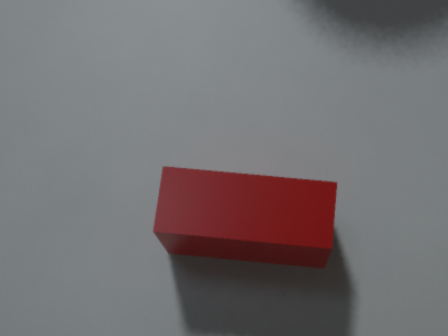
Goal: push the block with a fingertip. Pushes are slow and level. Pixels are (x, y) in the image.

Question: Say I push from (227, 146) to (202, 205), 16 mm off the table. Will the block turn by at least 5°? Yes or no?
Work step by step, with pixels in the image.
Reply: In the image, it goes mostly down.
The center of mass is at (247, 219).
The push's line passes left of the center of mass.
Pushing down, left of the center of mass, turns it counterclockwise.
Answer: Yes
